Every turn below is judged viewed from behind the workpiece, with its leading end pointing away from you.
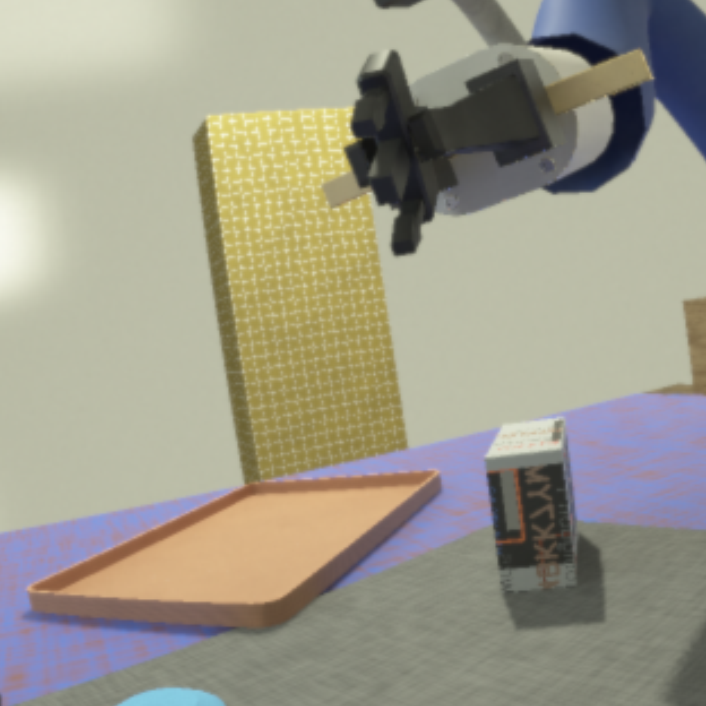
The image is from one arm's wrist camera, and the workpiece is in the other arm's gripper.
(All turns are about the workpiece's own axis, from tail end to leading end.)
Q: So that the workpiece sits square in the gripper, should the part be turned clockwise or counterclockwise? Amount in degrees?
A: Clockwise, 15.1°

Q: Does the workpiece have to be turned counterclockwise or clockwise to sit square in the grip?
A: Clockwise
